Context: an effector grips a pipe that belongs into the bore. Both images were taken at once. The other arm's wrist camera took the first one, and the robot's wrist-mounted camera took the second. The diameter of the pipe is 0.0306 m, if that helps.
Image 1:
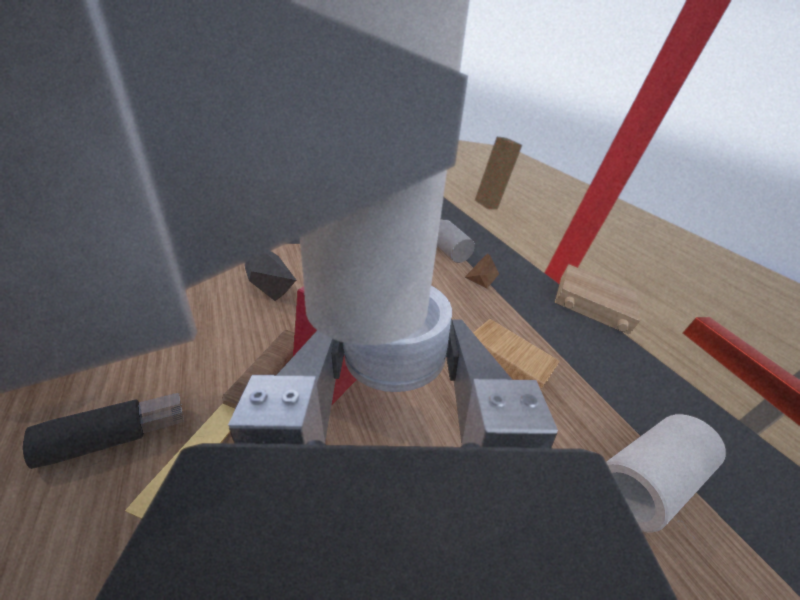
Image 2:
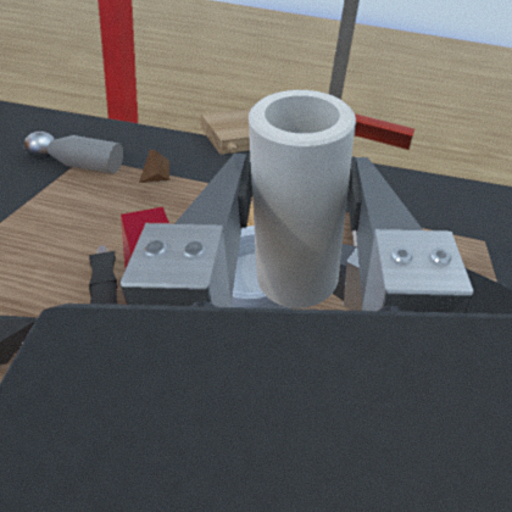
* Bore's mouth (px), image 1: (396, 306)
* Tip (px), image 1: (367, 305)
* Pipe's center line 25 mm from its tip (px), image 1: (370, 211)
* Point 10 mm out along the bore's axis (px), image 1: (396, 282)
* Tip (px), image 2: (297, 272)
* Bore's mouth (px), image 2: (252, 259)
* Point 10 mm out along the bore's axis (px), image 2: (251, 244)
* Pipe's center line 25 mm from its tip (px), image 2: (299, 224)
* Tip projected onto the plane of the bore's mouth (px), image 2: (296, 304)
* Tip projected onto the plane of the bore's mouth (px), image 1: (369, 364)
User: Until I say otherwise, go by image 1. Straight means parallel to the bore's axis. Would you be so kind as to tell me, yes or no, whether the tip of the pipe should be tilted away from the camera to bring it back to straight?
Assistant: Yes
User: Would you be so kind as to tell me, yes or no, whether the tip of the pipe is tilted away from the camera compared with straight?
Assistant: No
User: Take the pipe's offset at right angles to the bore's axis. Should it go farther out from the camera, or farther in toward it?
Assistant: Farther out from the camera, 28.4 mm.
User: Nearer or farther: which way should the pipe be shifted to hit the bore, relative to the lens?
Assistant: Farther
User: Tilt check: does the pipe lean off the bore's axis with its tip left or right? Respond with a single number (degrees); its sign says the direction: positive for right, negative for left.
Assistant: -3
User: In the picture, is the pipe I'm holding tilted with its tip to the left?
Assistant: Yes
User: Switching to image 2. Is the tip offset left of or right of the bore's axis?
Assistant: Right
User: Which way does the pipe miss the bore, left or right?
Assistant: right
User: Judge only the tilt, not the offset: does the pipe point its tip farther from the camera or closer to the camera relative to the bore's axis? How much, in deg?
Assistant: 3° closer
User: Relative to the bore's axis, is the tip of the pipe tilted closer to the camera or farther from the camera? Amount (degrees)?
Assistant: 3° closer
